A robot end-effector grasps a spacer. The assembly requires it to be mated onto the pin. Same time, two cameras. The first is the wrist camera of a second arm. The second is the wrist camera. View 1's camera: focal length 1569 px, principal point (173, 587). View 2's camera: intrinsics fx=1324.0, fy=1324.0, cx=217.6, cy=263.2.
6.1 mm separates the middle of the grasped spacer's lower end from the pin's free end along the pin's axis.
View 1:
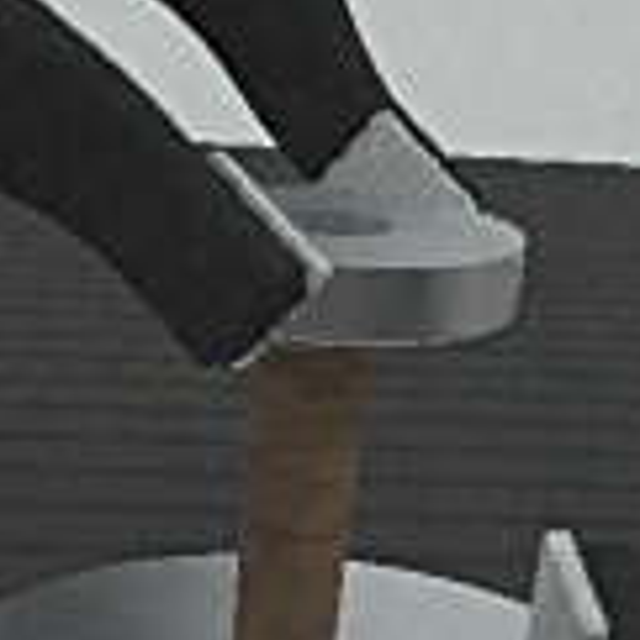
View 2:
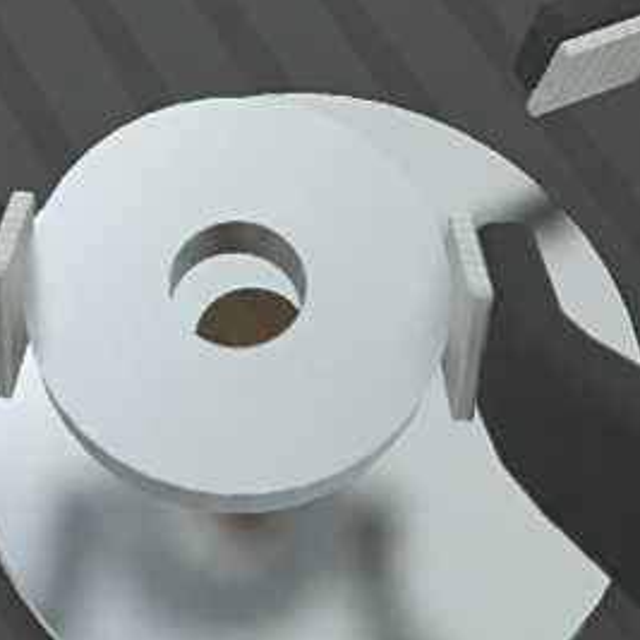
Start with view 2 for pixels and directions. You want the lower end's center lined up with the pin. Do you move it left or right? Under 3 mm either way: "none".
none

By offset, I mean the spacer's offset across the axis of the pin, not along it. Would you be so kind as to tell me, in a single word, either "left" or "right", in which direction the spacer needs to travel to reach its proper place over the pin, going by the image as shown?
right
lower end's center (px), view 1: (326, 293)
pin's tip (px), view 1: (313, 347)
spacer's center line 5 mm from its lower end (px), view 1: (330, 251)
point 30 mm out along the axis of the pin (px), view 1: (340, 82)
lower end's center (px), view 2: (235, 313)
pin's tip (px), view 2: (253, 335)
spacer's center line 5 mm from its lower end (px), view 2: (236, 295)
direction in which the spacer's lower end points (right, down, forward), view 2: [-0.01, 0.40, 0.92]
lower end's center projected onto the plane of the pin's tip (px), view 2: (234, 333)
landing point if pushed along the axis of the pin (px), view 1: (321, 344)
